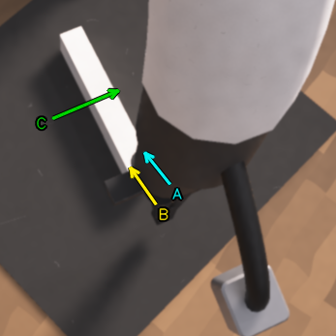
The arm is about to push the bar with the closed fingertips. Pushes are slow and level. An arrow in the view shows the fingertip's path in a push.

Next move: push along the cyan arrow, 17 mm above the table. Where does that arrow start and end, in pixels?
From (169, 183) to (145, 153)

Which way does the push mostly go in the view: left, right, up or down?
up

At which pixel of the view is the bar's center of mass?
(105, 107)

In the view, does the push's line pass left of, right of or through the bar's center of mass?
Through it

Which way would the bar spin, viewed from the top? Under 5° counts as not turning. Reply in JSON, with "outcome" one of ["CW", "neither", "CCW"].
{"outcome": "neither"}
